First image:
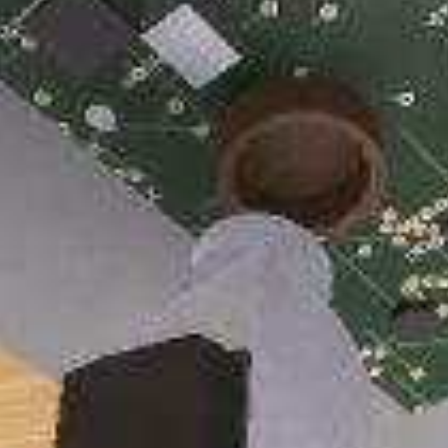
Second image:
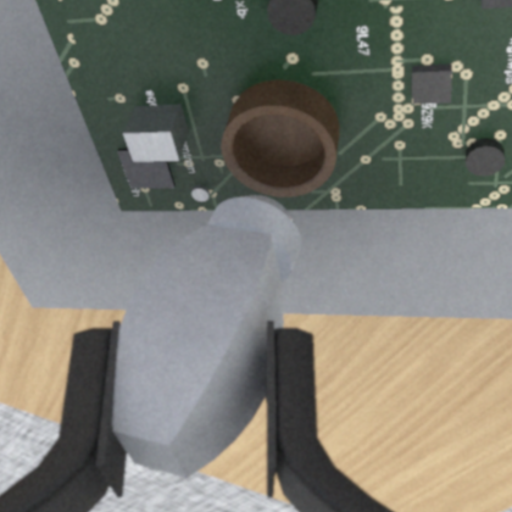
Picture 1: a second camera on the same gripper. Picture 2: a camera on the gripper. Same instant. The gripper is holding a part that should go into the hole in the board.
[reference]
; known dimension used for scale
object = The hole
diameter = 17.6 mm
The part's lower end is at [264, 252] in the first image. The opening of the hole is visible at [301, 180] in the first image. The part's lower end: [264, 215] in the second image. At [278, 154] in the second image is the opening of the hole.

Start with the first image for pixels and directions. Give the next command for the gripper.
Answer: Swing the part's back end 8° right and 8° to the far side, pivoting on its tip. Shift the part 5 mm right and 2 mm to the near side. Then guide it straight in.
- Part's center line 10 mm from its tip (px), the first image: [255, 301]
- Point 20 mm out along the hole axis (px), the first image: [312, 289]
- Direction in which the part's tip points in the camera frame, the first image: [0.06, -0.62, 0.78]
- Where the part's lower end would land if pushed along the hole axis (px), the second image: [273, 175]
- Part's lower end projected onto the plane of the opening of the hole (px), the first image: [261, 193]
